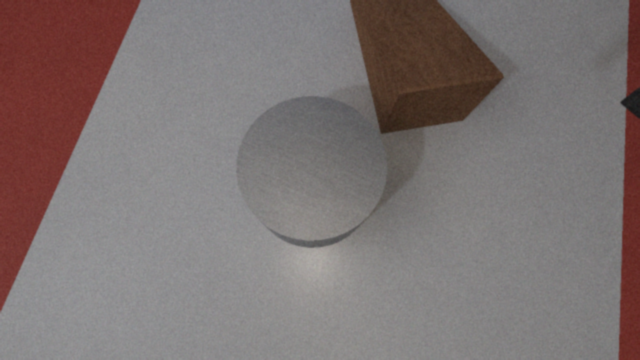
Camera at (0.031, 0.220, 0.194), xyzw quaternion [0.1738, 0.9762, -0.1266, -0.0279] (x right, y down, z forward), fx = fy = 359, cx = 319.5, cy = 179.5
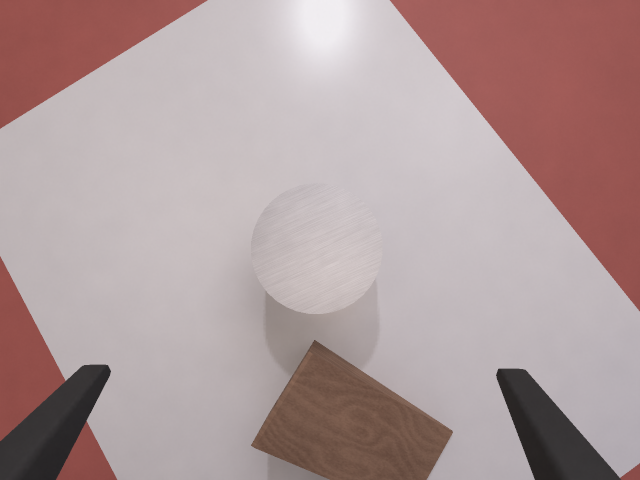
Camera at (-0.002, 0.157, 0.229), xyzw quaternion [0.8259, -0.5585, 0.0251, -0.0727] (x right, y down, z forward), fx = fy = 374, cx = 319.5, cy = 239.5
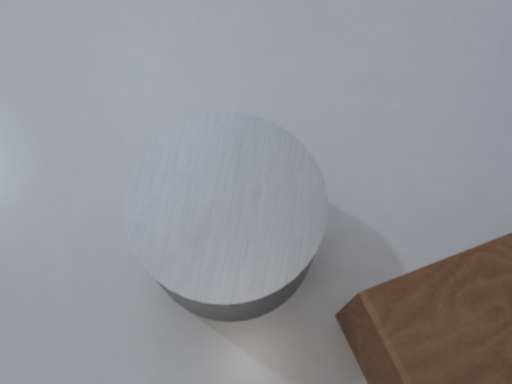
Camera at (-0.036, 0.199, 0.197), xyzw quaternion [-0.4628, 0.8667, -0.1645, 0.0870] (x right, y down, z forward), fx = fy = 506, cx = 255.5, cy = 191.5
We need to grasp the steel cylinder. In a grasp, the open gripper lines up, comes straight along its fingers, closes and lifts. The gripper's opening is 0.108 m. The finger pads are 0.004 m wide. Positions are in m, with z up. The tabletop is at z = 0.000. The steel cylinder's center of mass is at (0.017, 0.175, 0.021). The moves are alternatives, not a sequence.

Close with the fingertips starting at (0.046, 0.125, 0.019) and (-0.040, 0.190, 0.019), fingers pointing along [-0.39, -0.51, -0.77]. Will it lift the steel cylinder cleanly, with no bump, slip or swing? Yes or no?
Yes

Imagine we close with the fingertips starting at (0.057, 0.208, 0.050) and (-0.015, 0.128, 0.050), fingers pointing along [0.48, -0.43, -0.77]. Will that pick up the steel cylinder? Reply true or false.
false

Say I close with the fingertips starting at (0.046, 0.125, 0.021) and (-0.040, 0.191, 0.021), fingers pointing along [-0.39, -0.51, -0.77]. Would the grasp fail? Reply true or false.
false
